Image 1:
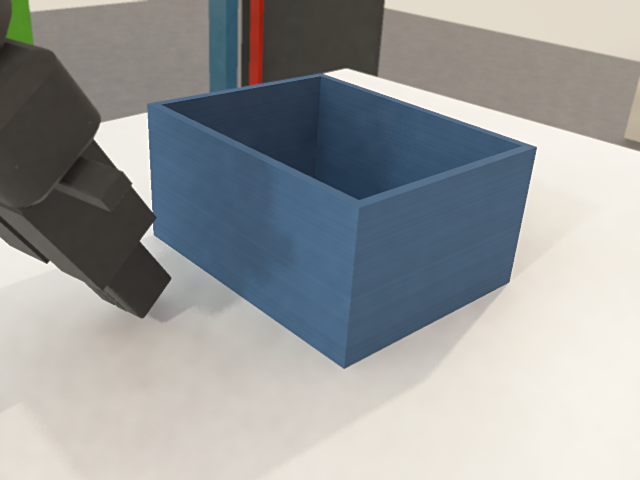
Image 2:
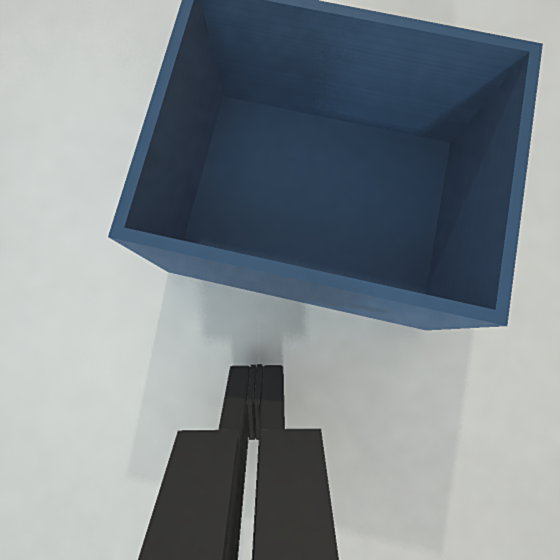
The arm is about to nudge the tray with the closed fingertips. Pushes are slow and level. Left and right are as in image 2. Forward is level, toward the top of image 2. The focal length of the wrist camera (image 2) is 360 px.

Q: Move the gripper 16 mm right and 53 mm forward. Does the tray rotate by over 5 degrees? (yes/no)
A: no

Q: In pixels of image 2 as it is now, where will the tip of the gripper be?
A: (294, 255)

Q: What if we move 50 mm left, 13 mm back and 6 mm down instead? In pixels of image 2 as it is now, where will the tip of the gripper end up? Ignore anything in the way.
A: (140, 409)

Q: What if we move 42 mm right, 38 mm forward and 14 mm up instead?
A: (361, 285)
